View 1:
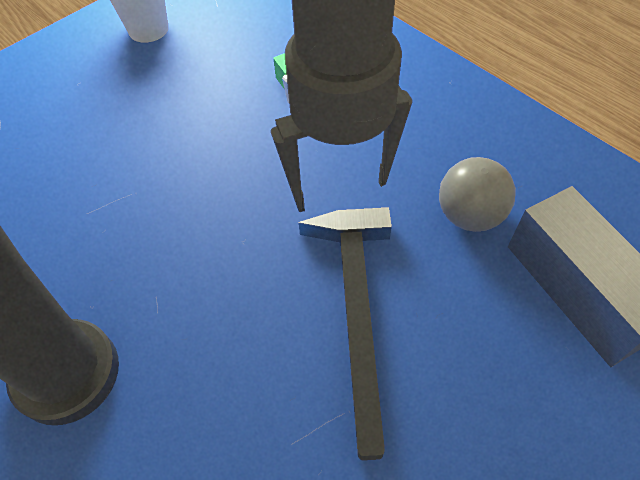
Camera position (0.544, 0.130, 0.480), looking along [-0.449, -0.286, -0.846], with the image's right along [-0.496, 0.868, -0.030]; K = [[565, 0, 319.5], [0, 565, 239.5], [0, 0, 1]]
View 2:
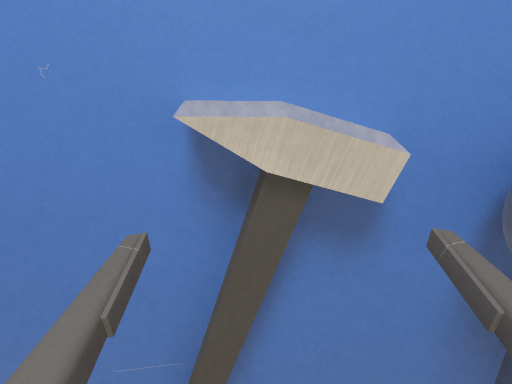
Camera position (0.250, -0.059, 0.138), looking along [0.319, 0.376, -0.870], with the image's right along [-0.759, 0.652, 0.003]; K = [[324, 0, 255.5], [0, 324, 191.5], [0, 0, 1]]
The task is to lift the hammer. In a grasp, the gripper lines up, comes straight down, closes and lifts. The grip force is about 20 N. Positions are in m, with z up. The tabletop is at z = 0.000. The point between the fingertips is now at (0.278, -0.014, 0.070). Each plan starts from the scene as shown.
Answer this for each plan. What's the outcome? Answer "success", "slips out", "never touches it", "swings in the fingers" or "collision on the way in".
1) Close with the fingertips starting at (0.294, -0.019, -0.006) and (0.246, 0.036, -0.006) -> collision on the way in
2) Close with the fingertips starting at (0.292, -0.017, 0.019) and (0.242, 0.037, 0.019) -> slips out
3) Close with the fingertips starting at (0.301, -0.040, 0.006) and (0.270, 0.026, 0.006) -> success
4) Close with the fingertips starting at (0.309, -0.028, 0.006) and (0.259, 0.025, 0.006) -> collision on the way in
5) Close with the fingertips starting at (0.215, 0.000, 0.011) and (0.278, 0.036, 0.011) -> success
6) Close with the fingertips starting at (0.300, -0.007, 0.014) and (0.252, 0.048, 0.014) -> success
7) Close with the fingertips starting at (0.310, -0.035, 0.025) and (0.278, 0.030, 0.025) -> never touches it
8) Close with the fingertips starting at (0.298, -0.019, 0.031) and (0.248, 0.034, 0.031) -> never touches it
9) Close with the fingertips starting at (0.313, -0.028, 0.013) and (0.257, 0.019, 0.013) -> collision on the way in
